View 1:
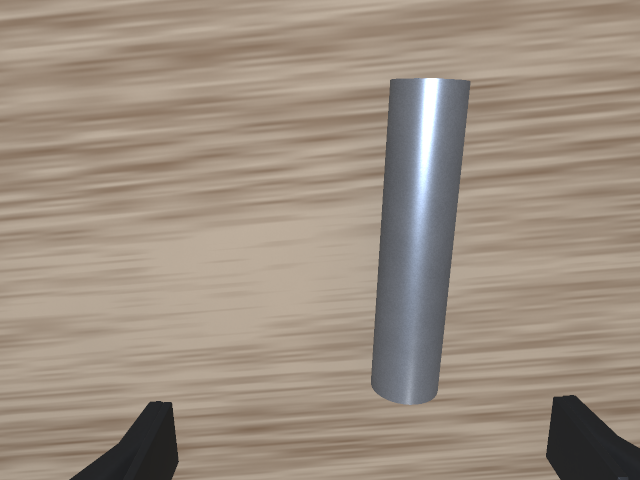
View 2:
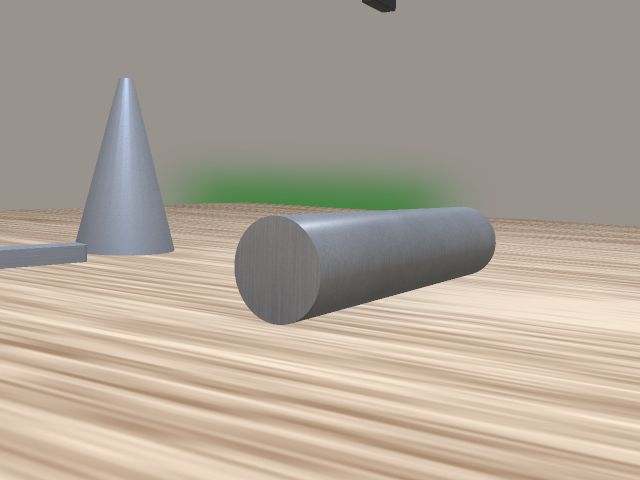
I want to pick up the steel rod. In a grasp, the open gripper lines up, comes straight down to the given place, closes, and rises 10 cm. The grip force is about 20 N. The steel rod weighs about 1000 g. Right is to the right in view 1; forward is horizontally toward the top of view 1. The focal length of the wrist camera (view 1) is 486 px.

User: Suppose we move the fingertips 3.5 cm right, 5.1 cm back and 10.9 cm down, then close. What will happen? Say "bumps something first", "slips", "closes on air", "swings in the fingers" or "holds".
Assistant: swings in the fingers

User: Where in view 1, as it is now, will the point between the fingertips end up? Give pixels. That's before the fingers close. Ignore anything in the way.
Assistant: (408, 378)
